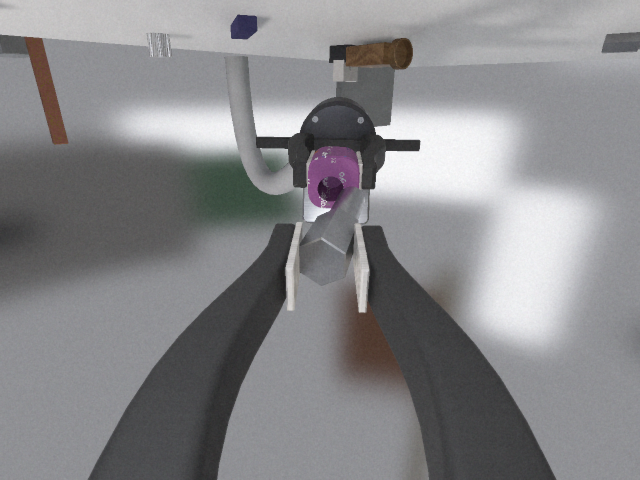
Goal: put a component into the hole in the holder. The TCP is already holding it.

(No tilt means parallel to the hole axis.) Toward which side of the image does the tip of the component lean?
Right
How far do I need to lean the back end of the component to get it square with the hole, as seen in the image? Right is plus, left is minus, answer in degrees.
10°
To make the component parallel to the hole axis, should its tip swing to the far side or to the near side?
Far side
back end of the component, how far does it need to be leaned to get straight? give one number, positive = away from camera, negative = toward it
-2°
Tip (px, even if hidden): (352, 198)
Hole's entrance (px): (330, 189)
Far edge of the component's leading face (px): (351, 208)
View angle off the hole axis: 17°
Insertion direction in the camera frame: [0.06, -0.41, 0.91]
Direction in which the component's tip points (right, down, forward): [0.24, -0.44, 0.87]
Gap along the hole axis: 8.7 mm
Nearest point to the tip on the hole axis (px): (329, 194)
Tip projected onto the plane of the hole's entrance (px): (351, 192)
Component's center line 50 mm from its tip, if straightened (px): (355, 245)
